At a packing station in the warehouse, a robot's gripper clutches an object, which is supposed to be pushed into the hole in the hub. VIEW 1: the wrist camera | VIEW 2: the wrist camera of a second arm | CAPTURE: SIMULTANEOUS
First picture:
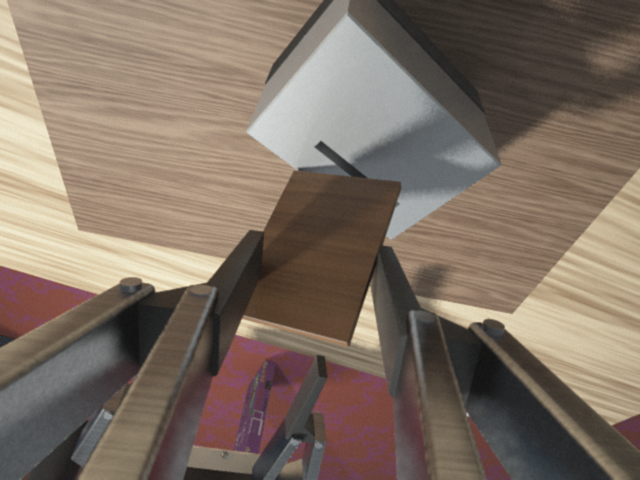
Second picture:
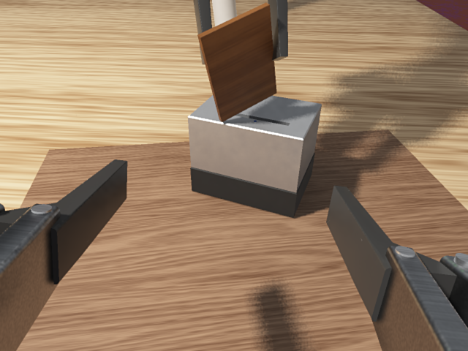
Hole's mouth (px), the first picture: [359, 176]
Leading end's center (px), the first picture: [345, 178]
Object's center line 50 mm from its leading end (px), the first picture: [297, 293]
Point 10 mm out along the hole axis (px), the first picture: [358, 192]
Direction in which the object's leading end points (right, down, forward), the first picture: [0.33, -0.81, 0.48]
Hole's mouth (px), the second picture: [257, 118]
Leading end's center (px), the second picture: [248, 106]
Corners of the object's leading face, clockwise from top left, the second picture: [219, 119], [274, 90], [276, 93], [221, 122]
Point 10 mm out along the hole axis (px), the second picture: [258, 104]
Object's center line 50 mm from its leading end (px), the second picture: [237, 40]
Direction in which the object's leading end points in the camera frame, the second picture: [0.15, 0.59, 0.79]
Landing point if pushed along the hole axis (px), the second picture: [248, 116]
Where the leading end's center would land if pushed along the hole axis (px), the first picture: [346, 167]
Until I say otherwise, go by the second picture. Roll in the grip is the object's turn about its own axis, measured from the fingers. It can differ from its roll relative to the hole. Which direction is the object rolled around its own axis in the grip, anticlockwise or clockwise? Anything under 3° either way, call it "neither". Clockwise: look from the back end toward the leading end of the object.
Anticlockwise
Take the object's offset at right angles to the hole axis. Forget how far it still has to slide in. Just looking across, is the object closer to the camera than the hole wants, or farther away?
farther away
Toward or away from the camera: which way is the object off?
Away from the camera
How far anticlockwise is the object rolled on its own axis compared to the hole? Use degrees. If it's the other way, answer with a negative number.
52
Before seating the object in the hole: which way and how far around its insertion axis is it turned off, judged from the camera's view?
counterclockwise 52°
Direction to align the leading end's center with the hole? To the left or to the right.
Right
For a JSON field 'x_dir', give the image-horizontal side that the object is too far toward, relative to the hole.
left
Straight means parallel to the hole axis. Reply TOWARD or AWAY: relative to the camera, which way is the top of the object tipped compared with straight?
TOWARD
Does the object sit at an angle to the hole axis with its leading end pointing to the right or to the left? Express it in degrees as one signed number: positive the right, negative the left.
8
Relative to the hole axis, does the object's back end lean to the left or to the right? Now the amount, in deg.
Left, 8°
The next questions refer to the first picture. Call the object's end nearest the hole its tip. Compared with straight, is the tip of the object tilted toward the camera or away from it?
The tip is tilted 14° toward the camera.
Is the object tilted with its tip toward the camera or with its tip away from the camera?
It's tilted 14° with its tip toward the camera.
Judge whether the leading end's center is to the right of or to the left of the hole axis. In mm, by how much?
Left, 5.2 mm
